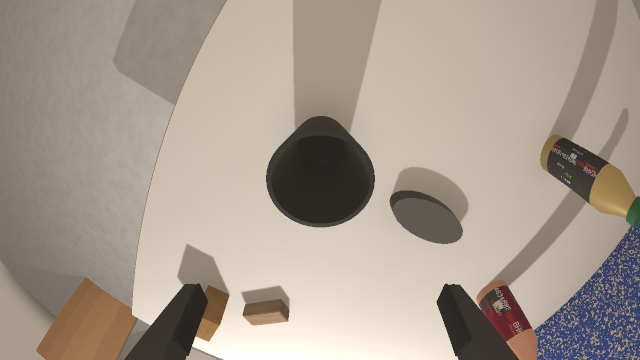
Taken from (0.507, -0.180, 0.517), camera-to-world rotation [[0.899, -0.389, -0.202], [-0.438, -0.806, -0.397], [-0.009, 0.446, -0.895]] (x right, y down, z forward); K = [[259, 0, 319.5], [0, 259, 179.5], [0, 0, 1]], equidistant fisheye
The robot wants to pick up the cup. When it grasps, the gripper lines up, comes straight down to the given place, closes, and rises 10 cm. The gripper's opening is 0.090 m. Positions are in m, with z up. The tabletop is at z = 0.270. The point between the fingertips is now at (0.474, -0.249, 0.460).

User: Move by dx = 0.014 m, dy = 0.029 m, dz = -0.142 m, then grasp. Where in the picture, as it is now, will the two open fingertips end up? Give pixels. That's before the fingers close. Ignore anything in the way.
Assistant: (266, 118) and (379, 118)

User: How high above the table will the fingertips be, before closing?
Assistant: 0.048 m

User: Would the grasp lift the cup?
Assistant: No.
